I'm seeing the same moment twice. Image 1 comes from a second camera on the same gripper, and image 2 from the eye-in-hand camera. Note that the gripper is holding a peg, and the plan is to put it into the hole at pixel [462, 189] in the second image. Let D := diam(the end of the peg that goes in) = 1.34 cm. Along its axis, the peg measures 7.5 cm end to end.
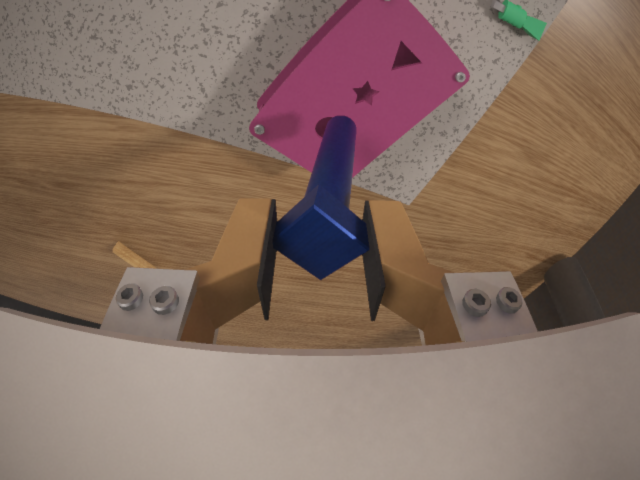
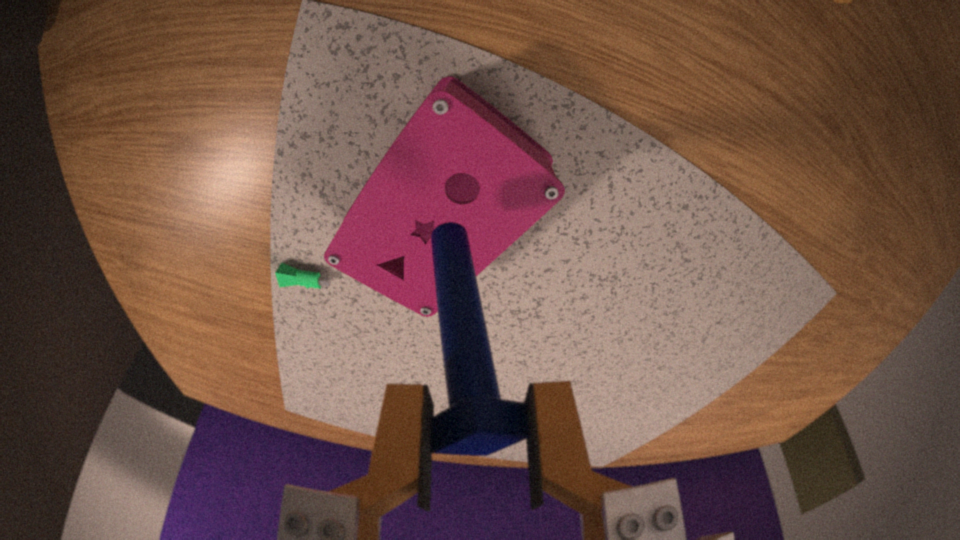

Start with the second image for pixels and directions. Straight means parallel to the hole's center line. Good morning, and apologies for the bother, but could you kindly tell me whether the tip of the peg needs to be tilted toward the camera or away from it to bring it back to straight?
Away
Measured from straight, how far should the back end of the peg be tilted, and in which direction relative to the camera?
4°, toward the camera
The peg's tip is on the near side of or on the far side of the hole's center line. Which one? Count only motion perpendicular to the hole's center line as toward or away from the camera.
Far side
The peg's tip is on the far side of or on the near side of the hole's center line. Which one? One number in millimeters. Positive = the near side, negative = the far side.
-10
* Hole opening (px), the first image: (328, 129)
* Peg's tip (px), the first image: (341, 129)
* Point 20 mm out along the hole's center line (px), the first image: (331, 150)
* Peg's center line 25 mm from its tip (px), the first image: (336, 154)
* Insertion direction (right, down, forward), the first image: [-0.04, -0.76, 0.65]
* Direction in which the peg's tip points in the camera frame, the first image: [0.13, -0.68, 0.72]
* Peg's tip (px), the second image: (449, 236)
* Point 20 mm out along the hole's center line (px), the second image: (458, 216)
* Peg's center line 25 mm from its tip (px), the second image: (456, 288)
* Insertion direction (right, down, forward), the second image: [0.02, -0.66, 0.75]
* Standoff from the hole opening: 18 mm
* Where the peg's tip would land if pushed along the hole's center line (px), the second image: (453, 210)
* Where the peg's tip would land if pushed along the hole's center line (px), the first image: (337, 111)
